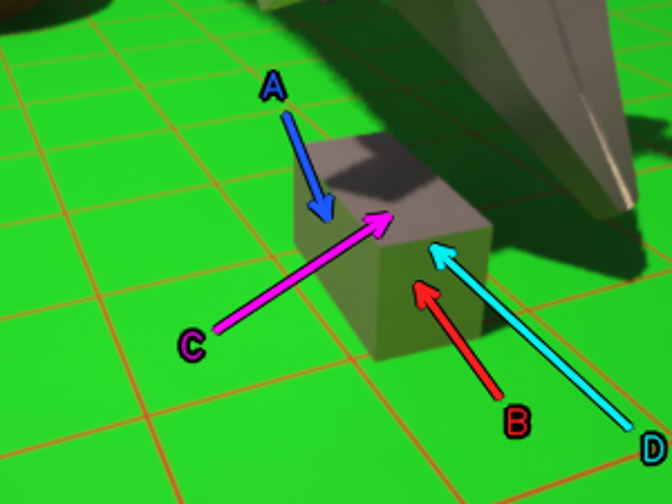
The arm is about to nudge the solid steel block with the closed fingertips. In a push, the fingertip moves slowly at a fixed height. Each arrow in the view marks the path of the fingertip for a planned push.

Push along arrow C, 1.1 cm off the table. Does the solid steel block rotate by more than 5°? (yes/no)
yes
